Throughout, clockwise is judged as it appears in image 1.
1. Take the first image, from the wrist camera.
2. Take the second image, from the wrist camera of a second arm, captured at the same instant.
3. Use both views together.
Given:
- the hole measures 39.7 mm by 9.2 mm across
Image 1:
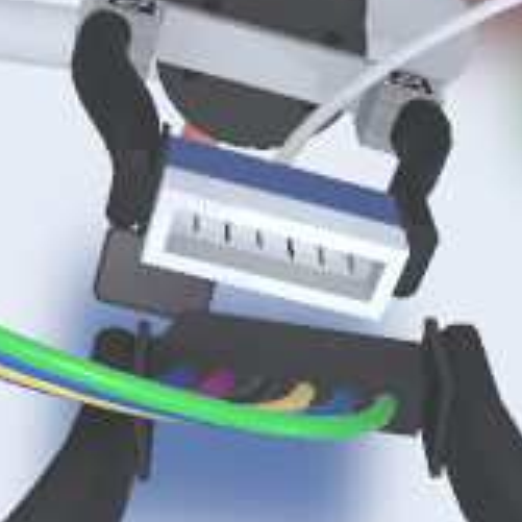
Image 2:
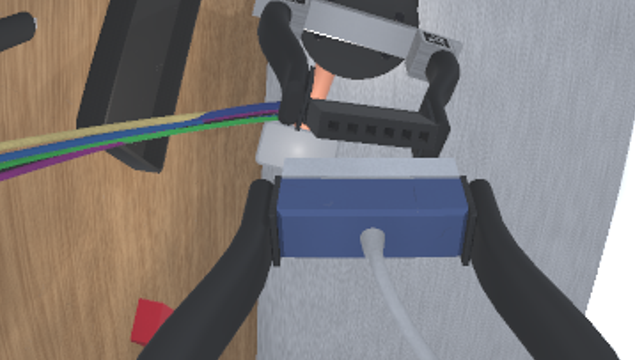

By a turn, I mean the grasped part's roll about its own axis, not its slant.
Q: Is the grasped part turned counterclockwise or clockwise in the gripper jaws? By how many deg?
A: Clockwise, 6°
